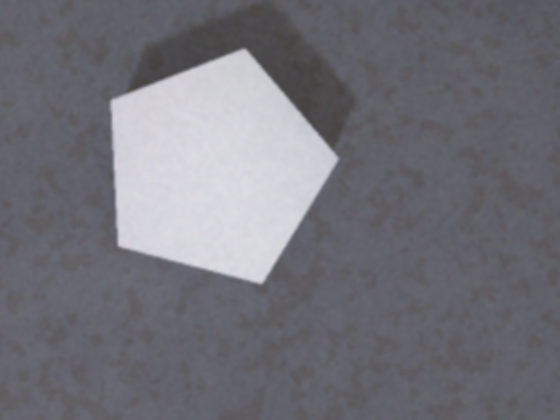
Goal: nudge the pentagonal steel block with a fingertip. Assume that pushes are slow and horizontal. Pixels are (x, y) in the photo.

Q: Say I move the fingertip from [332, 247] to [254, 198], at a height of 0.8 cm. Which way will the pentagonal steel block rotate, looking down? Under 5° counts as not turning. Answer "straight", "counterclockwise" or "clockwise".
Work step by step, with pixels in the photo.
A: In the photo, it goes mostly left.
The center of mass is at [213, 170].
The push's line passes through the center of mass.
Pushing left, through the center of mass, slides it with almost no turn.
Answer: straight
